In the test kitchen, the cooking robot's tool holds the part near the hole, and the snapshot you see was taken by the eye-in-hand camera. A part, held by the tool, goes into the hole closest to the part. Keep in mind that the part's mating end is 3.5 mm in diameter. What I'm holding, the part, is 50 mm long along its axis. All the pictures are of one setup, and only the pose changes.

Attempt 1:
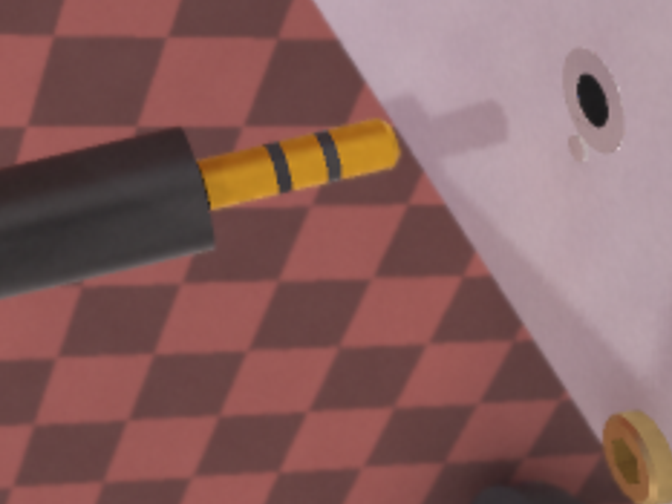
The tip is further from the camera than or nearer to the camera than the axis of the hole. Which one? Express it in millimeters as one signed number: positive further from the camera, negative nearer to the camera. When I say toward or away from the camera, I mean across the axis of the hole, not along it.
-2
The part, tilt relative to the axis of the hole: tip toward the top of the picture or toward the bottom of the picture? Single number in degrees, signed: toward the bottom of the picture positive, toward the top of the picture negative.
-2

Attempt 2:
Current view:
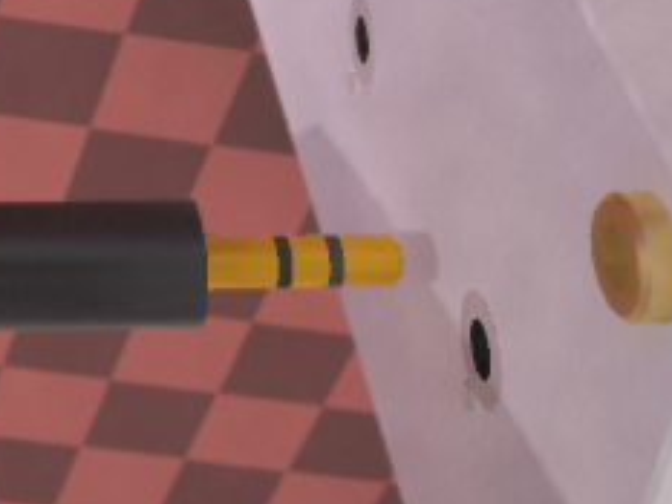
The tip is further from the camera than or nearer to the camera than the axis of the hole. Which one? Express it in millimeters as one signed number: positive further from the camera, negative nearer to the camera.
5
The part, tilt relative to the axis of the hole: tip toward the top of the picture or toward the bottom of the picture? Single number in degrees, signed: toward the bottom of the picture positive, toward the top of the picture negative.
1
